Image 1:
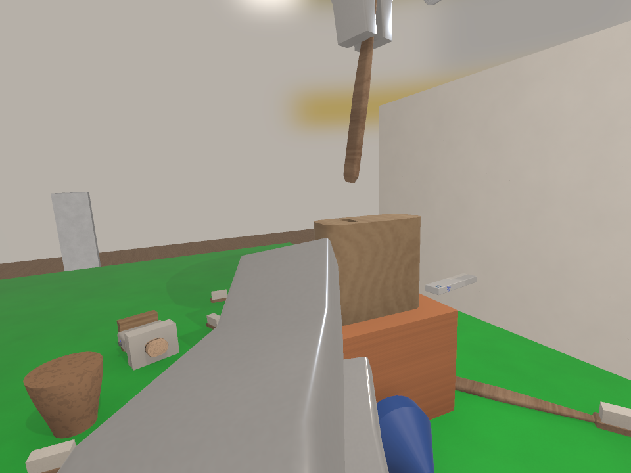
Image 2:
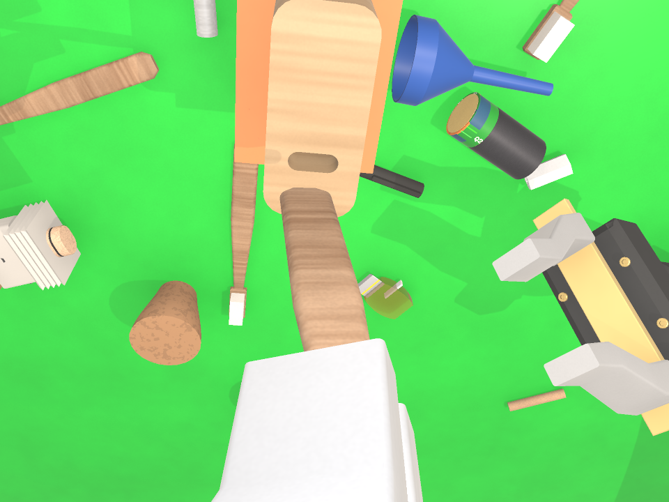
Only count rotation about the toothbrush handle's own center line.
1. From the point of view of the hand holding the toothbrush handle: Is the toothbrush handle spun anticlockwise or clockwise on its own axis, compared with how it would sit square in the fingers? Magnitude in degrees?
clockwise, 21°
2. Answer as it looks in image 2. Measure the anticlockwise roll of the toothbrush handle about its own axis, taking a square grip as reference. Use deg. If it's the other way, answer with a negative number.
-21
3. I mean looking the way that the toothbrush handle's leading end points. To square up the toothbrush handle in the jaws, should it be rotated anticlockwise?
yes
